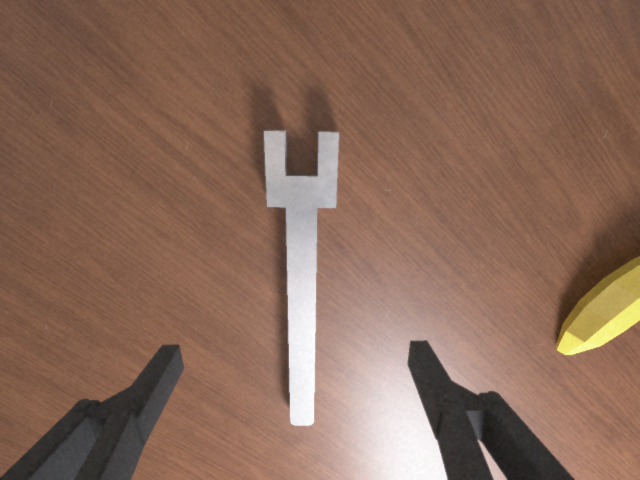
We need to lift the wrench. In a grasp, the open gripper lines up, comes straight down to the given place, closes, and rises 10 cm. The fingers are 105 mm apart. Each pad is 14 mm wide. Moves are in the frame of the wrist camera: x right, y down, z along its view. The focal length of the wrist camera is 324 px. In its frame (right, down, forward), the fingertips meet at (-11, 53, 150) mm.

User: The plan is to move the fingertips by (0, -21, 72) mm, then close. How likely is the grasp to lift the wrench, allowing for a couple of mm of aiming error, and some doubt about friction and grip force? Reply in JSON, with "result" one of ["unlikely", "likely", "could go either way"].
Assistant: {"result": "could go either way"}
